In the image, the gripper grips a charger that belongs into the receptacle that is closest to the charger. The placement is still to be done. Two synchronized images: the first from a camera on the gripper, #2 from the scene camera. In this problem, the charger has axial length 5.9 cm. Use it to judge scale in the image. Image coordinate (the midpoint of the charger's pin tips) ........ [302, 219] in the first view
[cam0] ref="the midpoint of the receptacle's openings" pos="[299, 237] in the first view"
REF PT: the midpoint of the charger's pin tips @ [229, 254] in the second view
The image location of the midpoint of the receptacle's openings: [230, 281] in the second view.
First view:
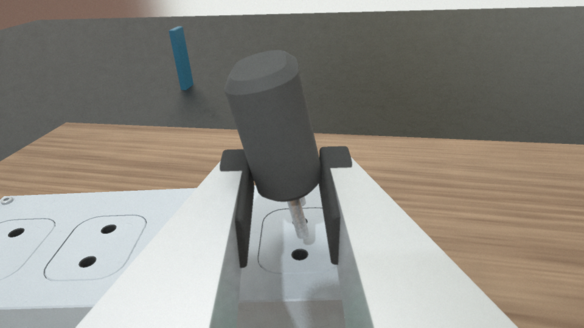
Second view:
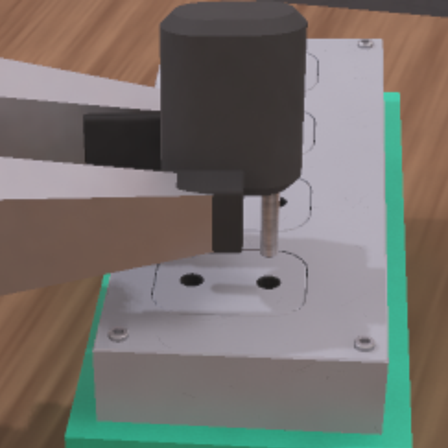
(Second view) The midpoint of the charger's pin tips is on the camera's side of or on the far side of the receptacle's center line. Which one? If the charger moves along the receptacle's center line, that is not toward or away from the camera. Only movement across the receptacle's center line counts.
Camera's side
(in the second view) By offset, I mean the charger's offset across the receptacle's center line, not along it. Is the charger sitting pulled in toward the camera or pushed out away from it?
Pulled in toward the camera, 1.3 mm.
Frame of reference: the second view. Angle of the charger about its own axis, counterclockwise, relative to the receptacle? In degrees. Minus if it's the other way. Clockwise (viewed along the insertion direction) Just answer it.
3
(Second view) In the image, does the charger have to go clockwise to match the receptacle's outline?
Yes.
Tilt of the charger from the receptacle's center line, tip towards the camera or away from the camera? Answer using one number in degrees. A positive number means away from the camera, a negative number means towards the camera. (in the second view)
-9
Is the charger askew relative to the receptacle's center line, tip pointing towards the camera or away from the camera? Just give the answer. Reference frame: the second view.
Towards
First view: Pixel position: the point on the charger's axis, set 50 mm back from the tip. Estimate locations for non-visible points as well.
[267, 93]
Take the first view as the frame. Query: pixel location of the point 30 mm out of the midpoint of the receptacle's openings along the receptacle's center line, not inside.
[295, 169]
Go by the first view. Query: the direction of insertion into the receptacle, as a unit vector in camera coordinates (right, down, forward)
[0.06, 0.87, 0.49]
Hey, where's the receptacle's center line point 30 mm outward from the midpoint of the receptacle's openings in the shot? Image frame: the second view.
[231, 174]
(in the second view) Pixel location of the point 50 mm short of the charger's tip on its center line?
[232, 51]
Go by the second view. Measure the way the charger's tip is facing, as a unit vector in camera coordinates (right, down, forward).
[0.05, 0.87, 0.50]
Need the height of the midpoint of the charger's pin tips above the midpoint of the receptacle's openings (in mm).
8.5 mm
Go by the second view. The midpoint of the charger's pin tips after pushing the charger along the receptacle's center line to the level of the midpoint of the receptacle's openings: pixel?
[229, 284]
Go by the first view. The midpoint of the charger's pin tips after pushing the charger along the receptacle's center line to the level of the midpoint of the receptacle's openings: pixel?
[303, 237]
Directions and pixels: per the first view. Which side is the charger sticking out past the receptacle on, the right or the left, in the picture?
right
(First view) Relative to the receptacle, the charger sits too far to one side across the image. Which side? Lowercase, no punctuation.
right
